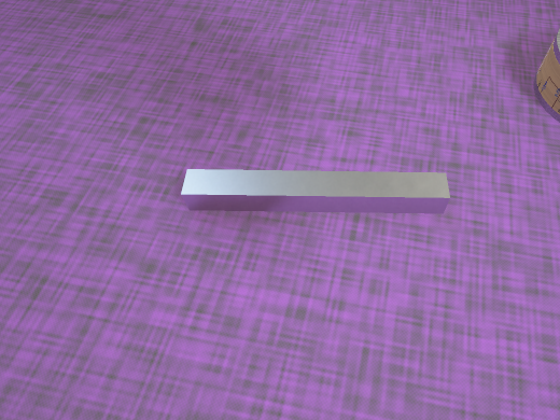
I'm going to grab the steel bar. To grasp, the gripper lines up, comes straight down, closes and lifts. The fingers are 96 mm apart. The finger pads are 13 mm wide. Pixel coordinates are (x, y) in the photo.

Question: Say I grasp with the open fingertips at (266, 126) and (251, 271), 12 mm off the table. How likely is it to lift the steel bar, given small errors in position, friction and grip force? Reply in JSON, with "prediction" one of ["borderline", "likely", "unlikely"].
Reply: {"prediction": "borderline"}
